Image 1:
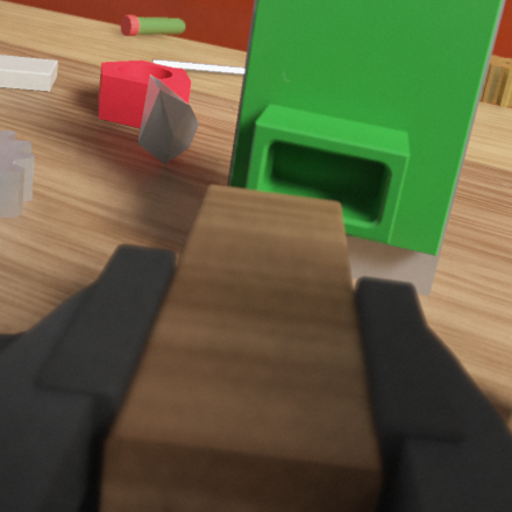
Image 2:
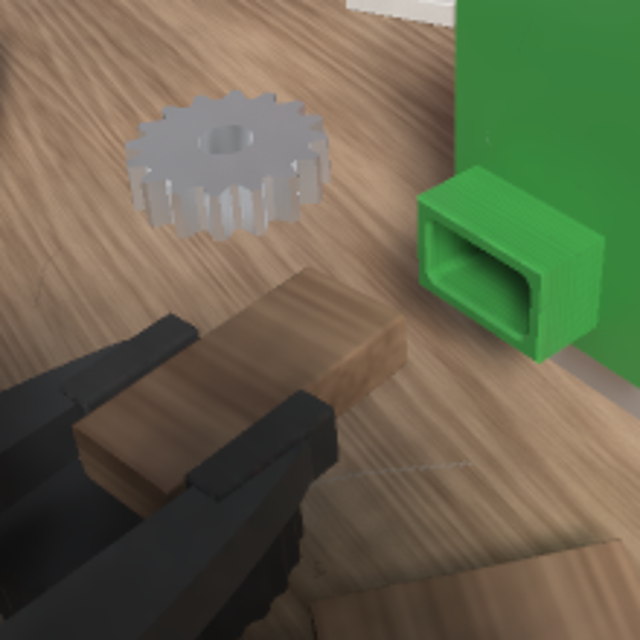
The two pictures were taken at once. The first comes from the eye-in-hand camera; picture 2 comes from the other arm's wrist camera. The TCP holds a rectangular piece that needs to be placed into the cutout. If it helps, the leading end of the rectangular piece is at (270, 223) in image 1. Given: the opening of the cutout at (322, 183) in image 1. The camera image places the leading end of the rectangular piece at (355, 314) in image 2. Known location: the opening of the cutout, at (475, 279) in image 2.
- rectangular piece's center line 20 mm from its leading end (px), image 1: (262, 295)
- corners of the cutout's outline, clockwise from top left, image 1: (268, 141), (389, 167), (376, 226), (258, 200)
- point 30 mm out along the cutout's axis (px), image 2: (334, 360)
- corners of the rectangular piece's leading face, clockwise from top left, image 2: (305, 264), (405, 314), (407, 366), (310, 315)
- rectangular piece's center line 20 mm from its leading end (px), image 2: (266, 379)
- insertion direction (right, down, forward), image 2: [0.75, -0.43, 0.50]
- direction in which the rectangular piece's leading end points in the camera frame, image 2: [0.65, -0.49, 0.58]
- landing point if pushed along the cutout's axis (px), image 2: (450, 262)
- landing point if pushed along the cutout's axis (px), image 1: (290, 176)
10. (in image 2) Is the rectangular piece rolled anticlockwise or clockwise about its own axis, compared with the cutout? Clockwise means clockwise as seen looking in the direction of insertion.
anticlockwise
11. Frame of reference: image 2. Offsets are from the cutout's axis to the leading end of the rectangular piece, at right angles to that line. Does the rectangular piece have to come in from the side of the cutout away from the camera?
Yes
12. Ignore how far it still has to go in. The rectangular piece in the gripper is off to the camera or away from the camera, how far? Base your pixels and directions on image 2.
Away from the camera, 4.2 mm.
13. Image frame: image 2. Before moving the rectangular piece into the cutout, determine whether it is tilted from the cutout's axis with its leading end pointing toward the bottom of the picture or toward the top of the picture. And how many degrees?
6° up
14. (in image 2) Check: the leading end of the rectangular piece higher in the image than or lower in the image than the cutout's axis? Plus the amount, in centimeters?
0.46 cm higher
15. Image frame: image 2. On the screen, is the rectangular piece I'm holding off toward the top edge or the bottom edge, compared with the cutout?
top
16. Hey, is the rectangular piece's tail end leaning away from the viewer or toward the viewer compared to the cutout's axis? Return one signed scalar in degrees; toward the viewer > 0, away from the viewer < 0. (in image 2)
+6
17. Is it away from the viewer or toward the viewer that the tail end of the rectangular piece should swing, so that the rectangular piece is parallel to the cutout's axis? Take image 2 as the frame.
away
